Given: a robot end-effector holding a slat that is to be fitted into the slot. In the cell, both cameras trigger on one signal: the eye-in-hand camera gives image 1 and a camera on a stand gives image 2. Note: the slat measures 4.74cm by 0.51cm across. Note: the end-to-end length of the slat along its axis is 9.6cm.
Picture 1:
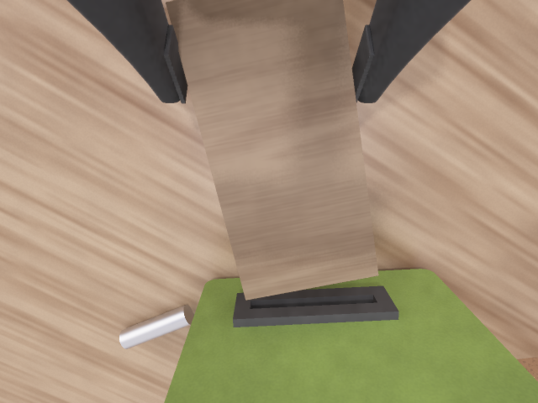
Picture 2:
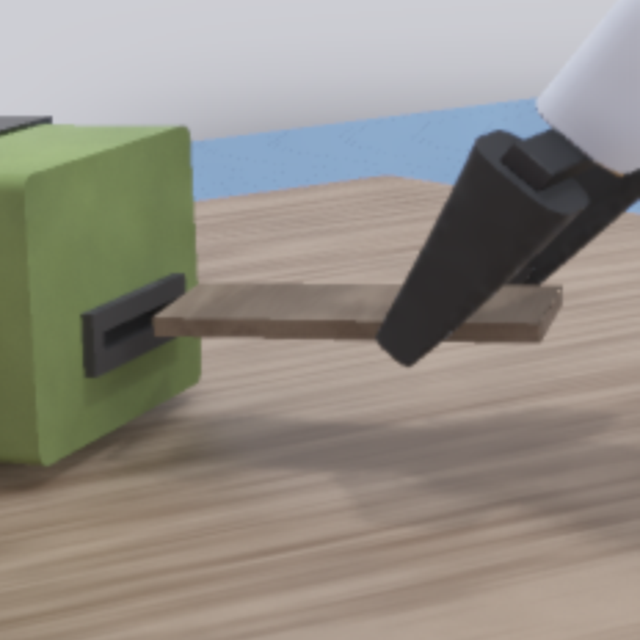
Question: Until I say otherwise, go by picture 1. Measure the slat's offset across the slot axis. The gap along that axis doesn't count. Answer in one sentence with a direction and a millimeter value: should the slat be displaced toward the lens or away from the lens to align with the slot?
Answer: It should be displaced 4.6 mm away from the lens.
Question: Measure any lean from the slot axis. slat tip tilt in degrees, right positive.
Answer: 9
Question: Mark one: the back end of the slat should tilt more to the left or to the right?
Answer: right
